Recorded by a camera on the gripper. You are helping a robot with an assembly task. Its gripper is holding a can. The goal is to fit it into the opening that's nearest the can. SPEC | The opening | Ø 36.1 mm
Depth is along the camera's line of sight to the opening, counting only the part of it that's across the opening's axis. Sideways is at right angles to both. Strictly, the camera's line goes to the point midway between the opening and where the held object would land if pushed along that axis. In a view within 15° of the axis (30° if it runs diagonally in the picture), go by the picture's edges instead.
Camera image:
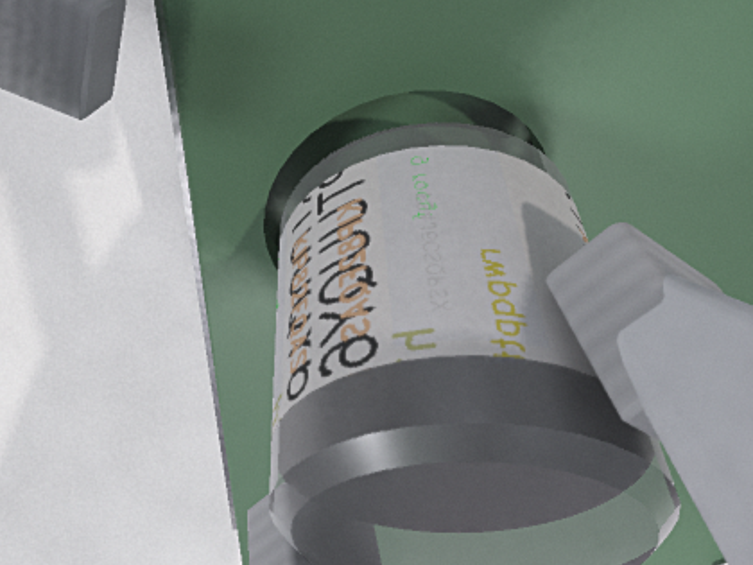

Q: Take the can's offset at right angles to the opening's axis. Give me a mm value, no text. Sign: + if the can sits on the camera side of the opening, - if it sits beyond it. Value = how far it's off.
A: 2
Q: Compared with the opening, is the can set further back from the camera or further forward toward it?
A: Further forward
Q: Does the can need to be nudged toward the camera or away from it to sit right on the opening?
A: Away from it
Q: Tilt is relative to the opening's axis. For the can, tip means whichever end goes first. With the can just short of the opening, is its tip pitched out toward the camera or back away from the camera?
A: Out toward the camera
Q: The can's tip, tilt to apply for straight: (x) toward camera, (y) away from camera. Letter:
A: y
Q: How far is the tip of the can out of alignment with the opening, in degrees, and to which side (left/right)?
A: 8.7 degrees, right
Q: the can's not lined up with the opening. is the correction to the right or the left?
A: to the left
